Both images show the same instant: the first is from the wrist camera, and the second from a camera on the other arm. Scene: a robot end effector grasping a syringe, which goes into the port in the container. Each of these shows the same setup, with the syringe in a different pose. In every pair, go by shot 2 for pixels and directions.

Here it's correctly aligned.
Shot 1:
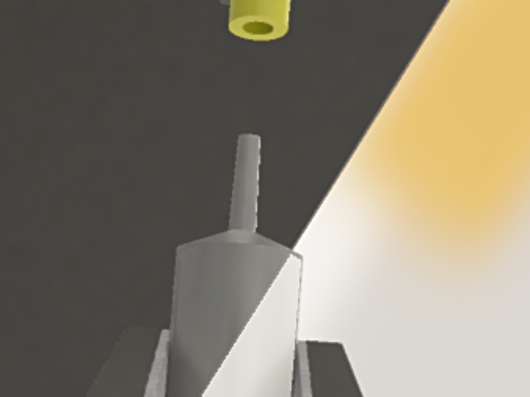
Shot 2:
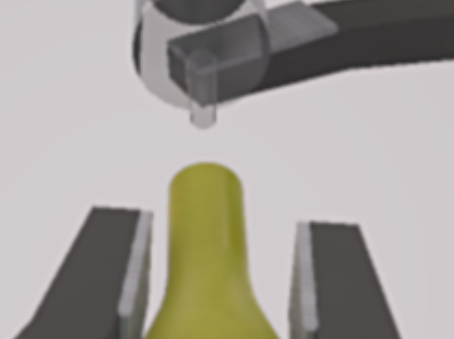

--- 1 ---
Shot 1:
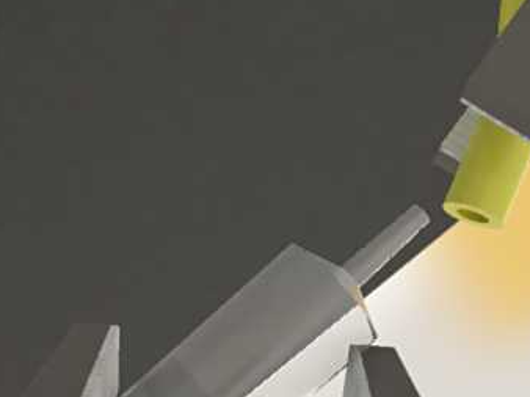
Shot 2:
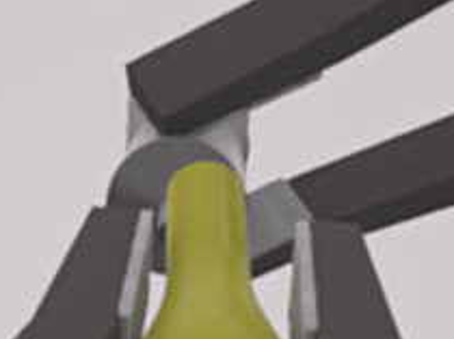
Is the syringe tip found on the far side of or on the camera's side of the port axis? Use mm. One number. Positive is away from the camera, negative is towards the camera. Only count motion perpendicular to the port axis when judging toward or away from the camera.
6.2
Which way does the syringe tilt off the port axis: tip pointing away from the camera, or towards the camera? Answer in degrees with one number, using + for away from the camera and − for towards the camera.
-25
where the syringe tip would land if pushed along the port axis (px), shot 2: (171, 239)

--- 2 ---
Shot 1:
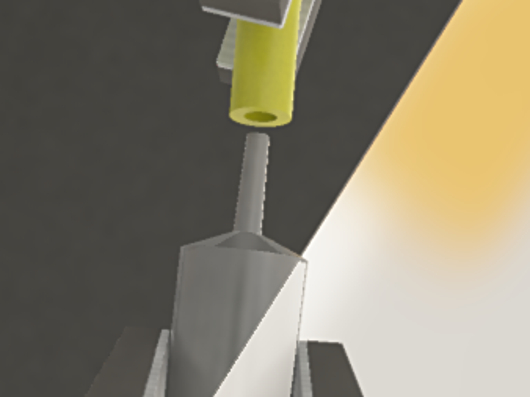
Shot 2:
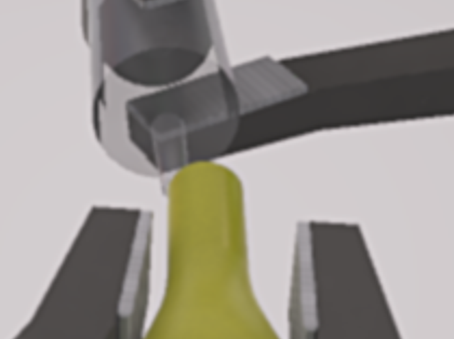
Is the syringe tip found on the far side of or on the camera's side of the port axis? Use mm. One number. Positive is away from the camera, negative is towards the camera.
0.3
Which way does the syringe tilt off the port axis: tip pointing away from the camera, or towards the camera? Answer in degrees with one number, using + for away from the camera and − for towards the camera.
-2
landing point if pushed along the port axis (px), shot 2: (175, 196)

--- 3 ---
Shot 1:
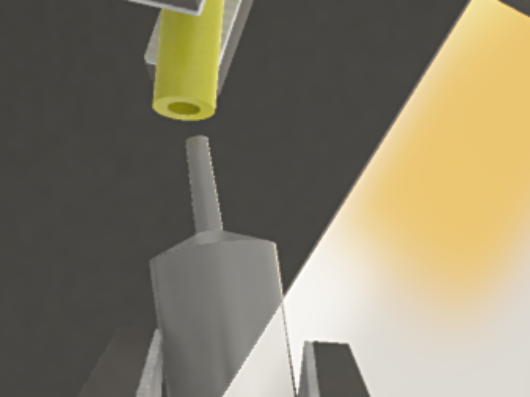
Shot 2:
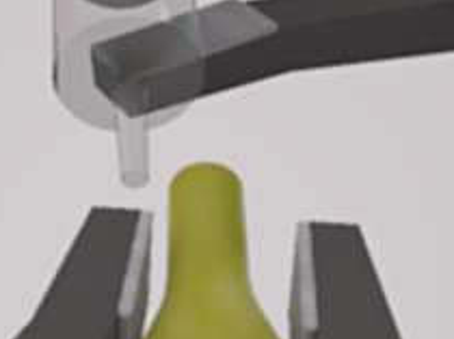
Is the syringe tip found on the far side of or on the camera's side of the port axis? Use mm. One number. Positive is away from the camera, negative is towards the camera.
-0.9
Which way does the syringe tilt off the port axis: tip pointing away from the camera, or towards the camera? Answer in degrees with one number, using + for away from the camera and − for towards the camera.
12
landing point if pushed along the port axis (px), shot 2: (134, 186)
